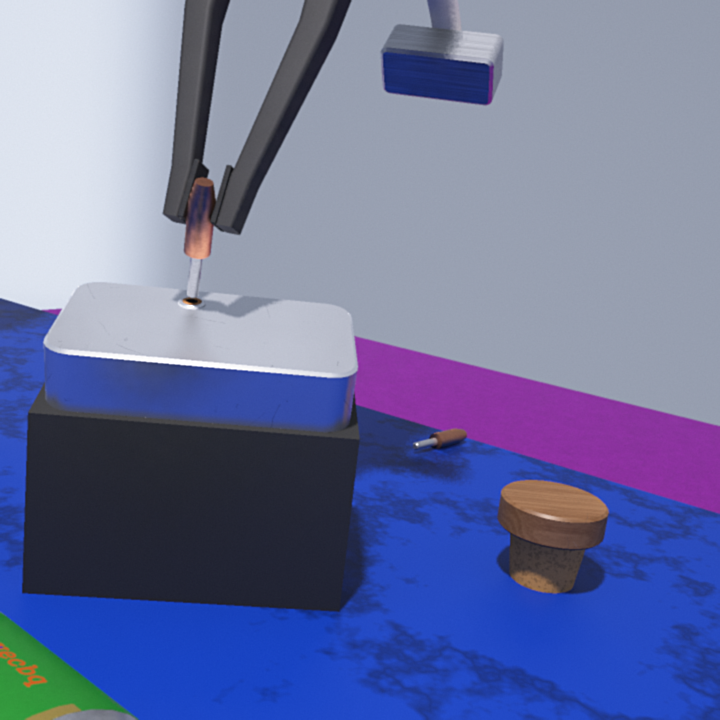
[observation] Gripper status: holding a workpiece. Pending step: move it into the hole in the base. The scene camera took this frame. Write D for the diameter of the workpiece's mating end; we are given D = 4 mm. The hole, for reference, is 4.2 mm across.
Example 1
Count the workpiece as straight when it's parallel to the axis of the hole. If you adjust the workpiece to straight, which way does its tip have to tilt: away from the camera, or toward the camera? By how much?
Toward the camera, 11 degrees
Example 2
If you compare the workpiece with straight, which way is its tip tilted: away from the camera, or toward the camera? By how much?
Away from the camera, 11 degrees
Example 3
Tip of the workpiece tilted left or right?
Left
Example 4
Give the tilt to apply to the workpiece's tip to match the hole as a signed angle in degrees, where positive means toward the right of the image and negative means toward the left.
+3°
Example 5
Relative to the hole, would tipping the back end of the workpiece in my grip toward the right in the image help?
No
